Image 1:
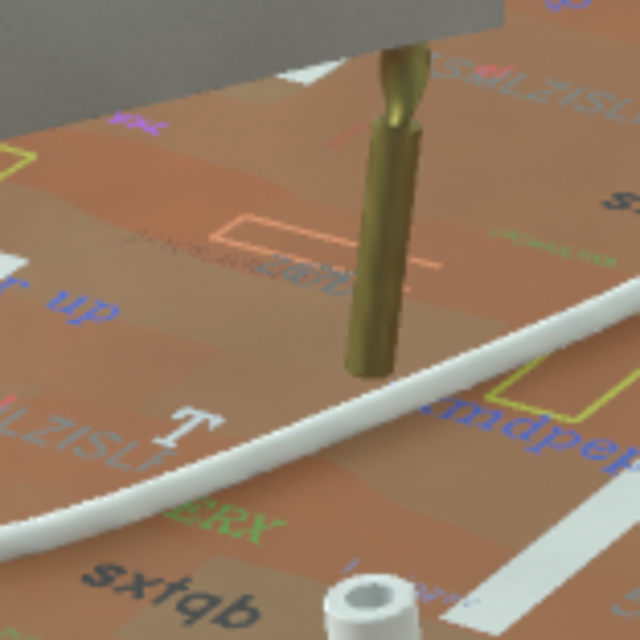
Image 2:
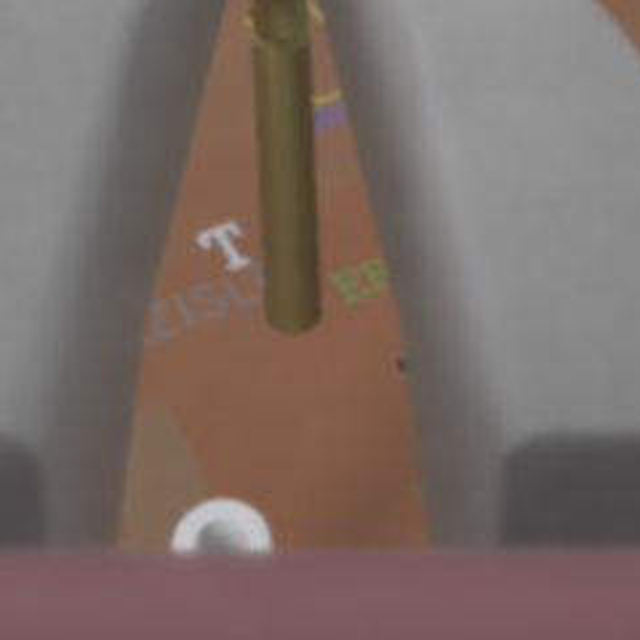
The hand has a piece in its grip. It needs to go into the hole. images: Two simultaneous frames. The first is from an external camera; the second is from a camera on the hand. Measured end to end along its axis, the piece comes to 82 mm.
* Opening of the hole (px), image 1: (370, 596)
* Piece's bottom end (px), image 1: (368, 372)
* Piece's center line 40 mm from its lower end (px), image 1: (400, 99)
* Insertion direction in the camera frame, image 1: [0.04, 0.87, 0.48]
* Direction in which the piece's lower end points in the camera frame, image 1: [-0.14, 0.93, 0.33]
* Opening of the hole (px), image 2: (222, 543)
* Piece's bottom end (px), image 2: (293, 320)
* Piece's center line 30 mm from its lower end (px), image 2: (283, 89)
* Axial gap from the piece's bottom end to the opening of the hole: 41.5 mm
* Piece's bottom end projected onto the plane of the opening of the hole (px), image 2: (291, 549)
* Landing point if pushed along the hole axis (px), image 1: (393, 626)
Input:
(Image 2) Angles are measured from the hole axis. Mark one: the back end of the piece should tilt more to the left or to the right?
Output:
right
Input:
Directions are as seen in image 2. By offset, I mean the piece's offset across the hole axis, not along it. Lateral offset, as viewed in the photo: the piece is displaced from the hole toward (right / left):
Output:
Right
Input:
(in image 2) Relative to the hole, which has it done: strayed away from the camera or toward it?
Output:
toward
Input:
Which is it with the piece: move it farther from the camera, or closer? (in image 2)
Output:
Move it farther from the camera, 1.0 mm.
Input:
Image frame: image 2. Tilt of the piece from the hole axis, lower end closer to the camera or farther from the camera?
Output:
Closer
